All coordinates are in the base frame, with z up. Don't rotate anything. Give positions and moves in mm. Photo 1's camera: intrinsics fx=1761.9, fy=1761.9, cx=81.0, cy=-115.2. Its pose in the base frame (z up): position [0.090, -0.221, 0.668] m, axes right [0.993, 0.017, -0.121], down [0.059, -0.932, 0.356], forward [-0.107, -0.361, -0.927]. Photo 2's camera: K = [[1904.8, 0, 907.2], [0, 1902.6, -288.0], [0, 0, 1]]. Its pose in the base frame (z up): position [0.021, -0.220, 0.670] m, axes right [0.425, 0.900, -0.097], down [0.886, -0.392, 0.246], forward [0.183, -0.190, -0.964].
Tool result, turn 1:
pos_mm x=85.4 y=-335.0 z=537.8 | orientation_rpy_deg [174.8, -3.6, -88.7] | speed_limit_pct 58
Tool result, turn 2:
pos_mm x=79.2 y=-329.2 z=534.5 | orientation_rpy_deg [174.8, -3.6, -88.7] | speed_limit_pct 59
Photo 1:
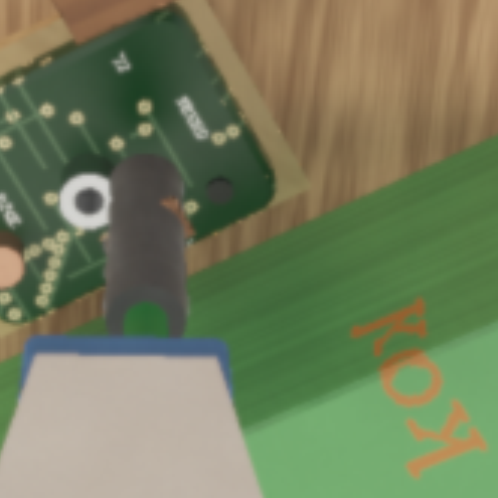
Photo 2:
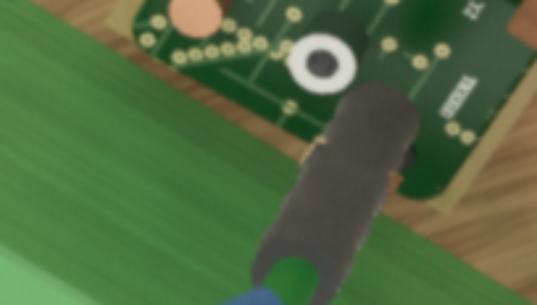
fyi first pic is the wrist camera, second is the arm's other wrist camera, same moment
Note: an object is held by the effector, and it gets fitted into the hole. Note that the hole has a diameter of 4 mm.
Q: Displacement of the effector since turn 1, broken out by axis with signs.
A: x=-6.2 y=5.8 z=-3.3
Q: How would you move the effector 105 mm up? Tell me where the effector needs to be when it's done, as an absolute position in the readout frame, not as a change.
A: x=79.2 y=-329.2 z=639.5
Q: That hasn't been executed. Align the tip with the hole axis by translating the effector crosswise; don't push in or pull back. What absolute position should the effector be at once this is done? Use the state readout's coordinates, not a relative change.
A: x=72.2 y=-334.0 z=535.6
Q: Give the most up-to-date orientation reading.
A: [174.8, -3.6, -88.7]
